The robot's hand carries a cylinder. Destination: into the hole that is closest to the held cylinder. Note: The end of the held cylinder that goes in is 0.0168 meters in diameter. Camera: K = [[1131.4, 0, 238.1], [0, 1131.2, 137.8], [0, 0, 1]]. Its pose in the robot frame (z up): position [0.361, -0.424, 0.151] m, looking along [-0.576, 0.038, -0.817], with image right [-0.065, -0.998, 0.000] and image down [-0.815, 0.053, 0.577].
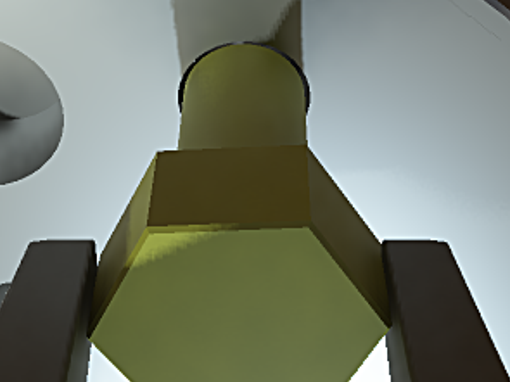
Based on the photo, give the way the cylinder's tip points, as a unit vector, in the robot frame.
[-0.04, -0.02, -1.00]
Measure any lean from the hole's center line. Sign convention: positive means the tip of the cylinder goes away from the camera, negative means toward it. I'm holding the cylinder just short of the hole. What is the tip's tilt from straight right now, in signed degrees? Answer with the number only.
2
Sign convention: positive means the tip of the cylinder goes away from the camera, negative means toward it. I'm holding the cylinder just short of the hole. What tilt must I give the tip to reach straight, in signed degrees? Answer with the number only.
-2
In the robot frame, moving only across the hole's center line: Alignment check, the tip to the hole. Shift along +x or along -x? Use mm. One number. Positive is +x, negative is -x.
-0.6
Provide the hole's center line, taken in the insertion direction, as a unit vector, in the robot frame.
[0.00, 0.00, -1.00]
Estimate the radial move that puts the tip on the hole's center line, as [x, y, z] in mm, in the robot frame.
[-0.6, 0.0, 0.0]
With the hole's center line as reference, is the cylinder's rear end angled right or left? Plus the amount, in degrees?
1 deg left
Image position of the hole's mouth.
(244, 98)
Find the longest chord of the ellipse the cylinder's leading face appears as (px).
120
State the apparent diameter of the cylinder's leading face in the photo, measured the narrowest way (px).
103
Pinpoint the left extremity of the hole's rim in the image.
(177, 99)
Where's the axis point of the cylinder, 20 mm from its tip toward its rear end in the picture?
(241, 179)
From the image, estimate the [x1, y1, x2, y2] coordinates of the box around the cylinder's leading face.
[184, 44, 304, 147]
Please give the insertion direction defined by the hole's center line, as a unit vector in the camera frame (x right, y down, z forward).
[0.00, -0.58, 0.82]
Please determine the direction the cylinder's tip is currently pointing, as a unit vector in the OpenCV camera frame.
[0.02, -0.54, 0.84]
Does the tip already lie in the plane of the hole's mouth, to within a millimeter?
Yes
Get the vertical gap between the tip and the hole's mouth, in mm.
0.5
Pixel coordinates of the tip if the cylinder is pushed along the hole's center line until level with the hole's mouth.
(244, 95)
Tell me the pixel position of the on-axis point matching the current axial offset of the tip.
(244, 100)
